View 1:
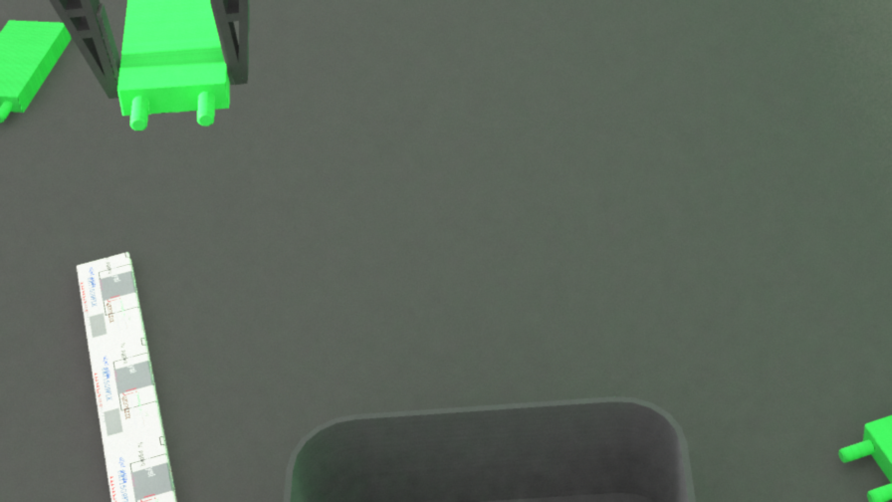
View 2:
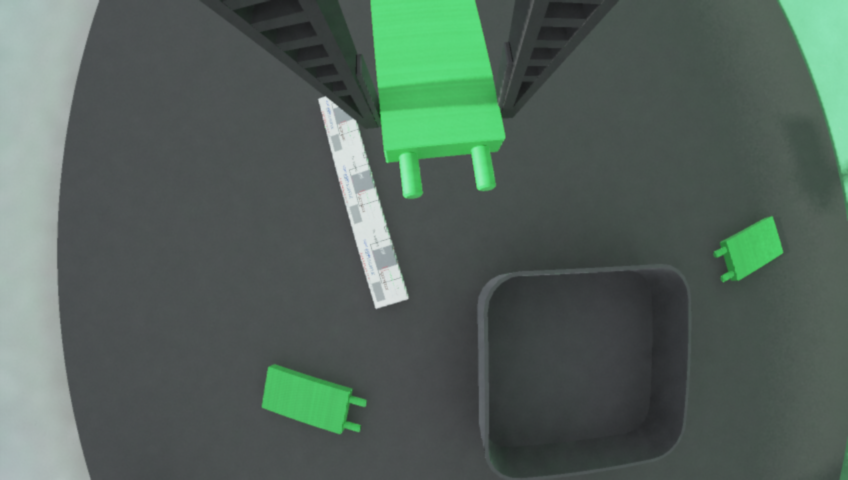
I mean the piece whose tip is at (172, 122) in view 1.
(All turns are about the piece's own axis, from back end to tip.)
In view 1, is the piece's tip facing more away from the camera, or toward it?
toward

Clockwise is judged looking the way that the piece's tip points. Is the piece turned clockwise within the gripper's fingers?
no

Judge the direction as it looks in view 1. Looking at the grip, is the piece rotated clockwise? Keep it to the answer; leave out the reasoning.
yes

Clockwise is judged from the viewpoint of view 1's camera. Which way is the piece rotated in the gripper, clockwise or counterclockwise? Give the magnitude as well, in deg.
clockwise, 5°
